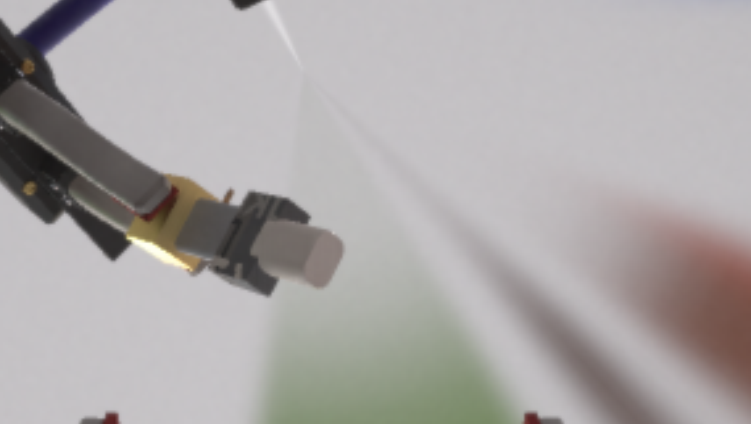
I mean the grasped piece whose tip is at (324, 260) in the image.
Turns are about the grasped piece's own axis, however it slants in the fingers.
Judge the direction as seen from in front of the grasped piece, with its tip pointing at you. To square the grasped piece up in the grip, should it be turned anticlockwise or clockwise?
Clockwise
